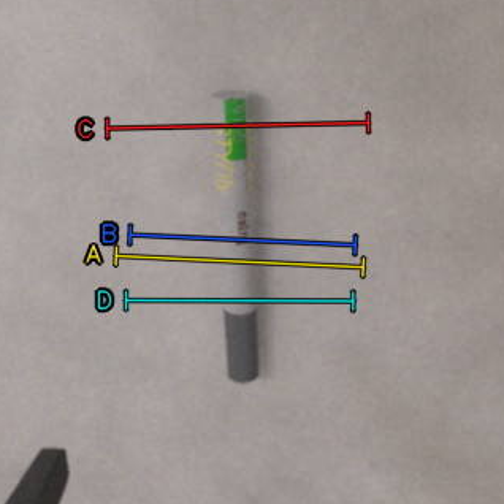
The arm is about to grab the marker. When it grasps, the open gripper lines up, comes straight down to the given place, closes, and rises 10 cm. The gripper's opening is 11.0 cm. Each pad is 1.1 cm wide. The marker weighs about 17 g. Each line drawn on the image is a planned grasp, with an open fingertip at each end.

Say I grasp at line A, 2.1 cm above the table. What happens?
The fingers miss it, and close on air.
